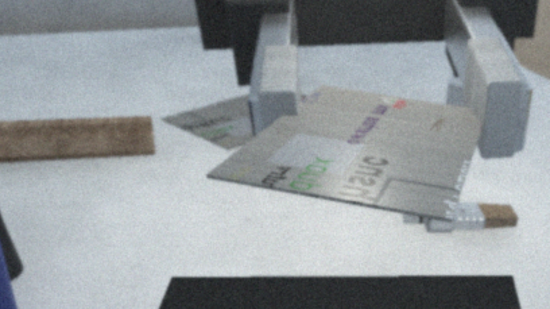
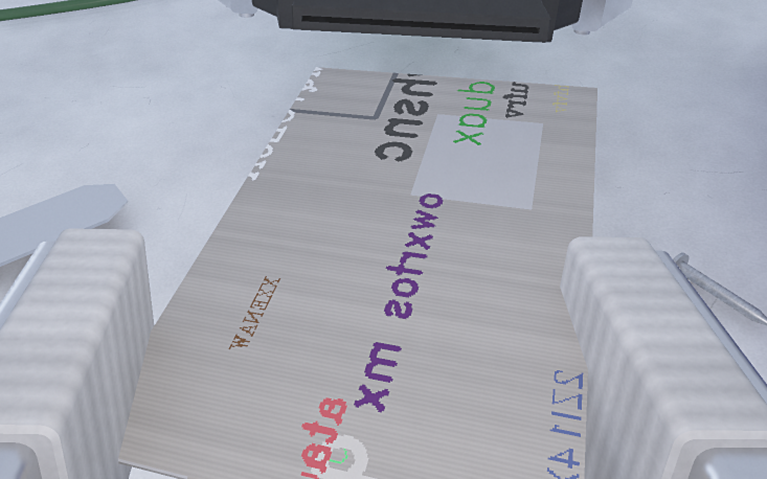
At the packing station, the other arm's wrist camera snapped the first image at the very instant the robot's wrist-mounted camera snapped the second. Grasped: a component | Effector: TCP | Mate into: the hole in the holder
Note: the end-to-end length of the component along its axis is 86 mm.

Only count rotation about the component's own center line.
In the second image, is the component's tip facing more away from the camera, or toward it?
Away
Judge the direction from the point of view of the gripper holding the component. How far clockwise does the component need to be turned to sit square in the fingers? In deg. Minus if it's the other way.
7.1
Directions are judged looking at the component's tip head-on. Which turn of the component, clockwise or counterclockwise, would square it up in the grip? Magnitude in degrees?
Counterclockwise, 7.1°
